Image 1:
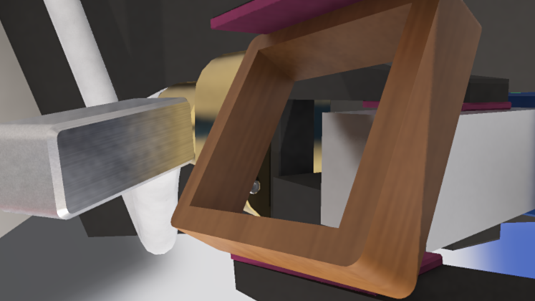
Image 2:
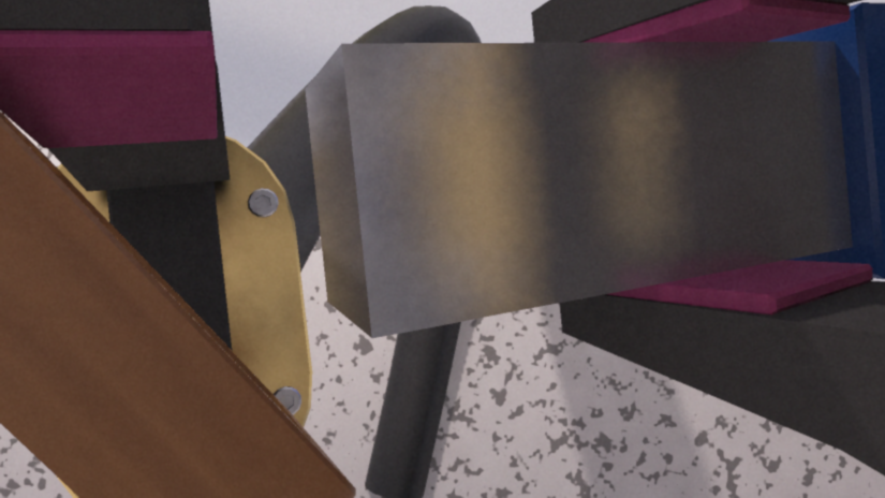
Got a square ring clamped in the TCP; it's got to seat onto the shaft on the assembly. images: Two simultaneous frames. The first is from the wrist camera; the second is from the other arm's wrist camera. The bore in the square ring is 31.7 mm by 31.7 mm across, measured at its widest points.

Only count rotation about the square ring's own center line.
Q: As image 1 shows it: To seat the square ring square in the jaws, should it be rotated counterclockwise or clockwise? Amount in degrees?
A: 1° counterclockwise

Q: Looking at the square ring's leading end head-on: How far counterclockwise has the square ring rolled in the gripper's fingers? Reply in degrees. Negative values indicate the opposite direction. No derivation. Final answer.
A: 1
